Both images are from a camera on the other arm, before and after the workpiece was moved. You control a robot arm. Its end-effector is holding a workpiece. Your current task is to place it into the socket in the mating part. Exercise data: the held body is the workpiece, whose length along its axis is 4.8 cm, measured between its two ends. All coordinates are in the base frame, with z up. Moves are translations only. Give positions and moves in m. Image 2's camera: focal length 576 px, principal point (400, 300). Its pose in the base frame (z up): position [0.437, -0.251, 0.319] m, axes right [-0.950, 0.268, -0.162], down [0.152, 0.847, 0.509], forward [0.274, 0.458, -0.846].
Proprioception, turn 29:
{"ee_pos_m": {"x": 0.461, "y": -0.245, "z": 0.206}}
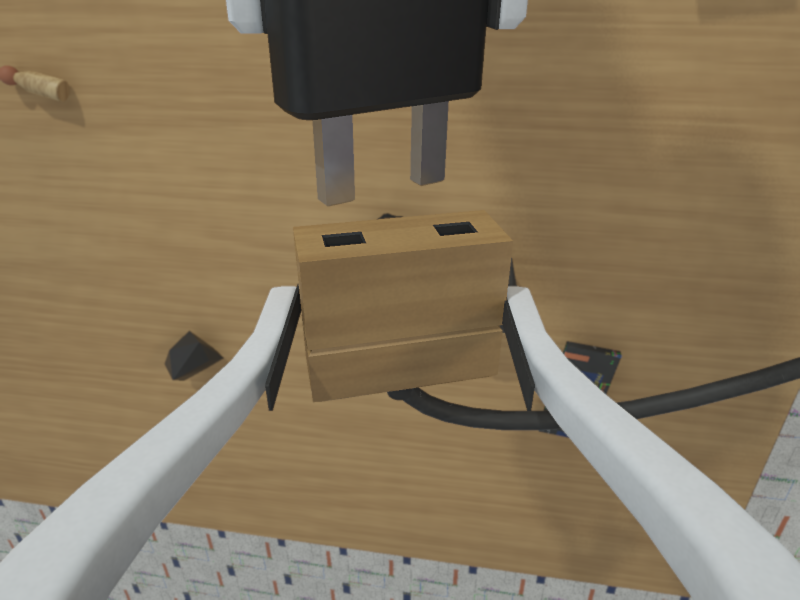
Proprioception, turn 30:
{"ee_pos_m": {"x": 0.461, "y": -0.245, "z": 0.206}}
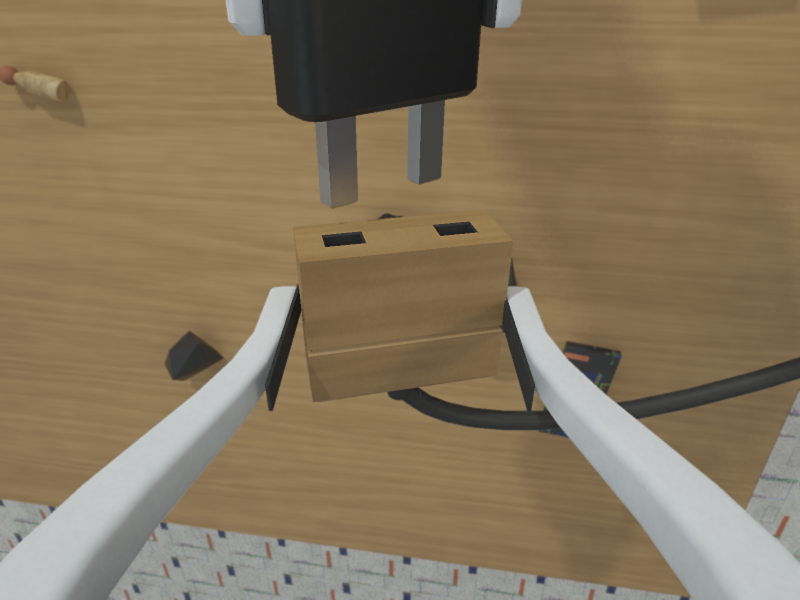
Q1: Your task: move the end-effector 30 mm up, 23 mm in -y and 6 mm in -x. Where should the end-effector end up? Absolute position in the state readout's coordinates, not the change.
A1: {"x": 0.455, "y": -0.268, "z": 0.236}
